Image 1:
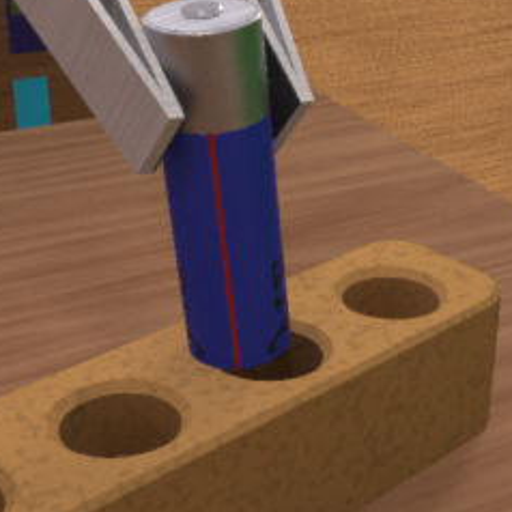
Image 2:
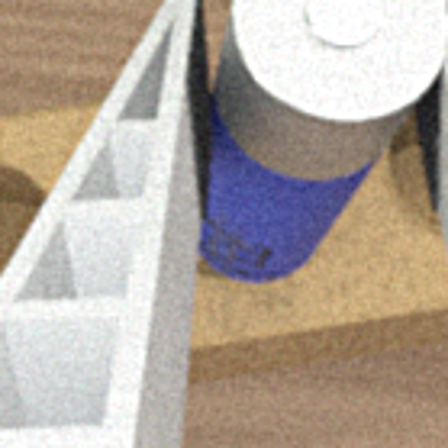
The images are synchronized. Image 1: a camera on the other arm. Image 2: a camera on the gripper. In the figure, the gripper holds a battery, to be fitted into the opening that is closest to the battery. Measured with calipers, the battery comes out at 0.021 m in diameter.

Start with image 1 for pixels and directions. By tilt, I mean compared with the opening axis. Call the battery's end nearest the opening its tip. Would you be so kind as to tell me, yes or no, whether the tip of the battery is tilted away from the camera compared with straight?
Yes
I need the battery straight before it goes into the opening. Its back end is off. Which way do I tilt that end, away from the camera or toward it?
Away from the camera.
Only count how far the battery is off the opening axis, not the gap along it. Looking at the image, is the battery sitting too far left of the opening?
Yes
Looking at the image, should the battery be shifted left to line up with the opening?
No
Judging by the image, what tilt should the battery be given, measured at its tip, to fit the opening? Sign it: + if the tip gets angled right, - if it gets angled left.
-5.1°
